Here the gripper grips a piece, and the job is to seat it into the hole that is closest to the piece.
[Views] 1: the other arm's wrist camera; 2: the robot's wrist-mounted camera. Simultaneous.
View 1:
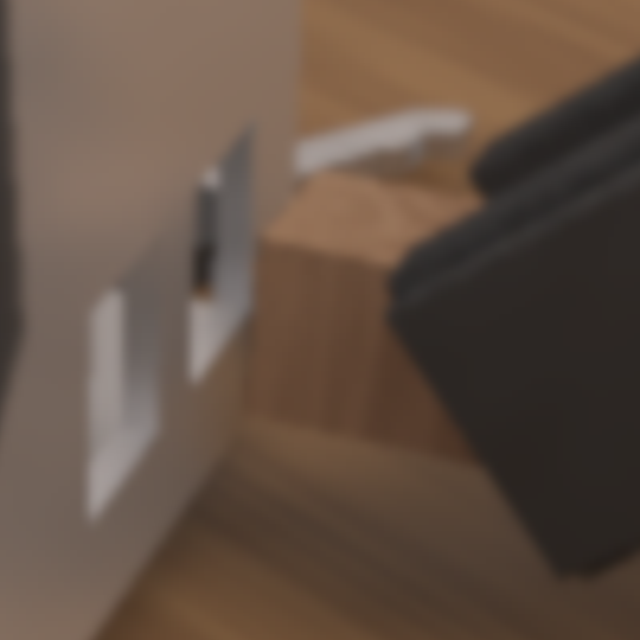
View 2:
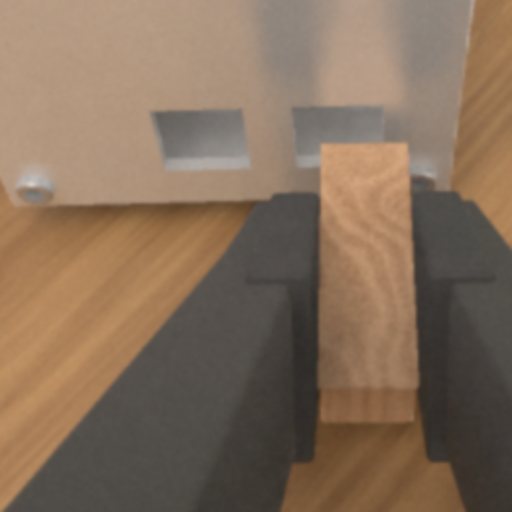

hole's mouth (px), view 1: (223, 250)
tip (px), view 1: (277, 289)
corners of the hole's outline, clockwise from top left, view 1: (254, 117), (250, 307), (190, 387), (194, 190)
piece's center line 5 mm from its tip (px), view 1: (347, 304)
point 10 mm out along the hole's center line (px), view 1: (365, 269)
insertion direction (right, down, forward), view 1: [-0.97, -0.11, 0.21]
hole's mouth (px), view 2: (338, 137)
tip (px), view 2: (364, 167)
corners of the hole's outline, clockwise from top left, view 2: (290, 107), (384, 104), (382, 165), (296, 167)
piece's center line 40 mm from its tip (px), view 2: (367, 403)
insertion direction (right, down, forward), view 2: [-0.02, -0.83, 0.56]
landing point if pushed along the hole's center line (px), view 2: (363, 153)
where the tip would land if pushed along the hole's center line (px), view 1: (238, 284)

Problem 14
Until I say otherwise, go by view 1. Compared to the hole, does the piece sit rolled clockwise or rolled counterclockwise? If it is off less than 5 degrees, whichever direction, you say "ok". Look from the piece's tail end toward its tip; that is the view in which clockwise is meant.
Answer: ok

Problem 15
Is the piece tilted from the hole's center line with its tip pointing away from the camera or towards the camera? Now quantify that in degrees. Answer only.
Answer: towards, 1 degree

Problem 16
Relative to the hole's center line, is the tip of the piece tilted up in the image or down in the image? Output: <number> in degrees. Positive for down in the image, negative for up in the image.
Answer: -4

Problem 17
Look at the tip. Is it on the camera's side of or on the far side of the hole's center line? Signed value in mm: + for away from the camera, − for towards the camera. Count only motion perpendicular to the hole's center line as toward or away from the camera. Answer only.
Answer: 5

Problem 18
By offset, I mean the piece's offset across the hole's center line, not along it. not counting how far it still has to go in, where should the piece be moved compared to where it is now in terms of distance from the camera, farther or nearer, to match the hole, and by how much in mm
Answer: nearer, 5 mm

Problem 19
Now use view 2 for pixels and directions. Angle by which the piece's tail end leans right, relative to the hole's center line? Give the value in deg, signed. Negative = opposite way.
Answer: -1
